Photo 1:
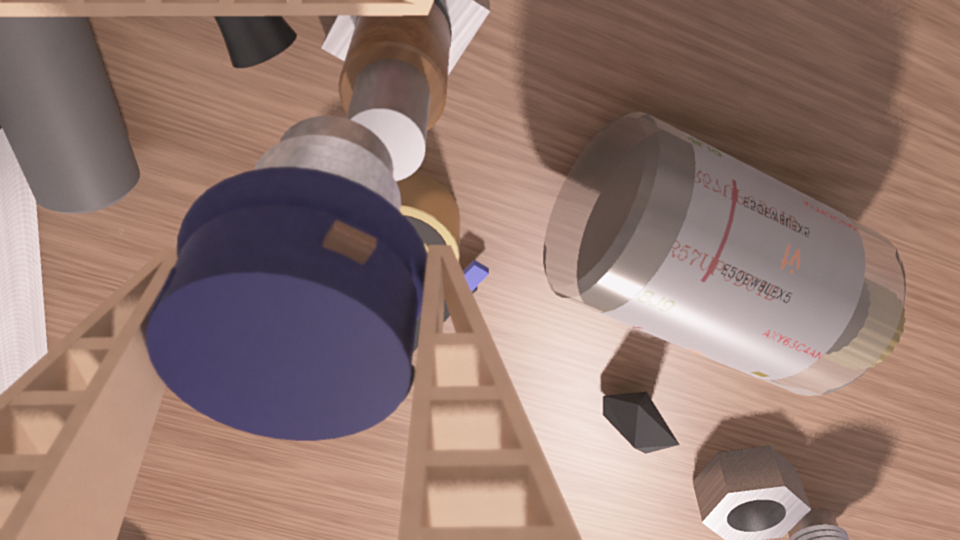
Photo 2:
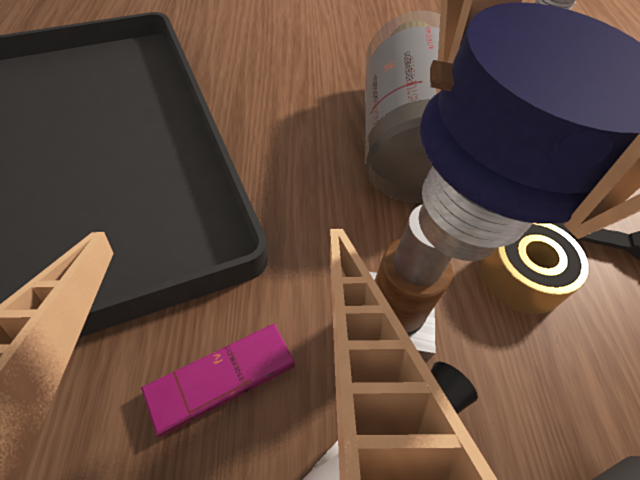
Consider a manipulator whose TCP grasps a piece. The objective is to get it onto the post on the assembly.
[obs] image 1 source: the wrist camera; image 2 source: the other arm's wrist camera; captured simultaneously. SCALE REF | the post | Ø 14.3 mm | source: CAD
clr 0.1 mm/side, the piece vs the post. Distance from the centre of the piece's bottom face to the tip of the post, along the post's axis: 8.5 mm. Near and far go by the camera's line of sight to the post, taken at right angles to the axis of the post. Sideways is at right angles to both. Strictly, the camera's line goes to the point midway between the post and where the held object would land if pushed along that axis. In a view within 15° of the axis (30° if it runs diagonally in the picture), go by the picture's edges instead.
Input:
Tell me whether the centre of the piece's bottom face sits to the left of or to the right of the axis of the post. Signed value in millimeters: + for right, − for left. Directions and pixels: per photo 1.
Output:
-6.8

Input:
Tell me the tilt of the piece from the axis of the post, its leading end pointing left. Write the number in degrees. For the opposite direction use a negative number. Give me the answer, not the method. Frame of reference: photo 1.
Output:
0

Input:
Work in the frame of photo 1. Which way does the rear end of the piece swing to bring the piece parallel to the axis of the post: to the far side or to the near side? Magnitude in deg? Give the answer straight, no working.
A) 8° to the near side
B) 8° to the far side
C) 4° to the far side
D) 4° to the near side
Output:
D

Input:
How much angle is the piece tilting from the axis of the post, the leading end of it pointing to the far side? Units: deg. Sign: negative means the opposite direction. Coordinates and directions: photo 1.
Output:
-4
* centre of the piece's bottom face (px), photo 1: [335, 164]
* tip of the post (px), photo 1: [382, 146]
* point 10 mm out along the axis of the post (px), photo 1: [376, 179]
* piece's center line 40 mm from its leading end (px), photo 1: [282, 358]
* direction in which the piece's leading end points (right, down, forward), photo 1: [0.03, -0.69, 0.72]
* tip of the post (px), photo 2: [437, 225]
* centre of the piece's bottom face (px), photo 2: [458, 226]
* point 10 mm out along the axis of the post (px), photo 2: [450, 199]
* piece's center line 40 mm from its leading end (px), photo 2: [568, 66]
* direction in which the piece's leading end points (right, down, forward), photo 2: [-0.12, 0.56, 0.82]
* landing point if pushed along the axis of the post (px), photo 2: [446, 247]
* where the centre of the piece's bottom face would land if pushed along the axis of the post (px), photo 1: [342, 137]
